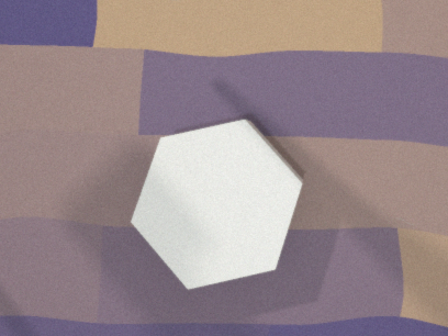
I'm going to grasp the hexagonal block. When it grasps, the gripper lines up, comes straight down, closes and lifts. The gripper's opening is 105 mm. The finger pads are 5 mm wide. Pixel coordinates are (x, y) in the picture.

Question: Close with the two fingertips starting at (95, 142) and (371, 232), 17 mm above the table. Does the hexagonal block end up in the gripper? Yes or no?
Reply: No
